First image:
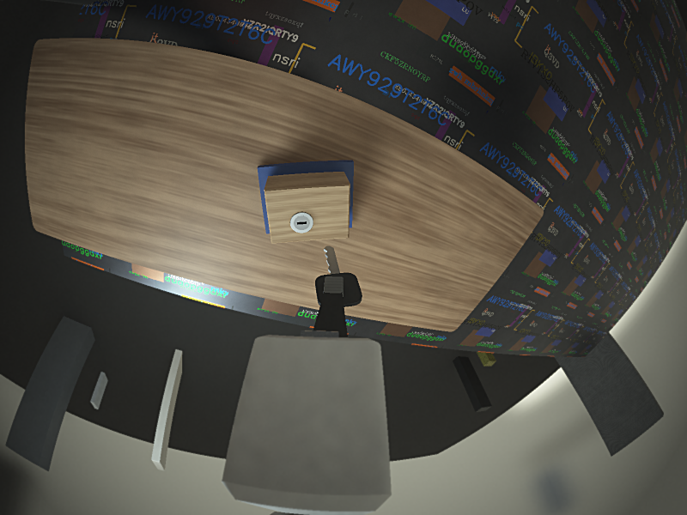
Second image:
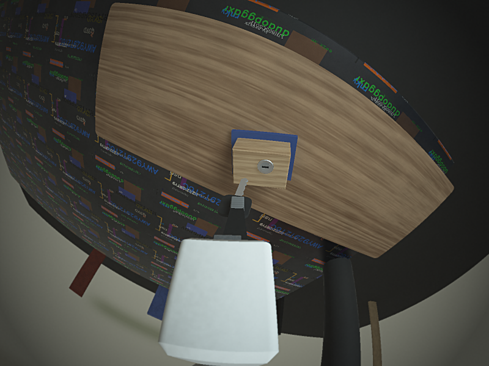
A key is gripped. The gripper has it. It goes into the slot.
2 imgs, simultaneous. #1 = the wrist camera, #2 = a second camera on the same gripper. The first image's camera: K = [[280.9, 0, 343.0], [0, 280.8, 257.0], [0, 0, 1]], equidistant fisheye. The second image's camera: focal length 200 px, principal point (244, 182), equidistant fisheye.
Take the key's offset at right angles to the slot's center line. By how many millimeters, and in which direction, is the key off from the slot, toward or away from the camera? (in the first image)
4.8 mm away from the camera

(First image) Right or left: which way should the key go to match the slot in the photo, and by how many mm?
Left, 18.8 mm

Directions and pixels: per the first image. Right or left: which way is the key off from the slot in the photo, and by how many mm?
Right, 18.8 mm

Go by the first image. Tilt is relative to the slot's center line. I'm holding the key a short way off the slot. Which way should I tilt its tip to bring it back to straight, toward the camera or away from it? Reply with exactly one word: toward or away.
away

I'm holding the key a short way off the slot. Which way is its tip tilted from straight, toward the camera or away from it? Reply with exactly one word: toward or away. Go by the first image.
toward
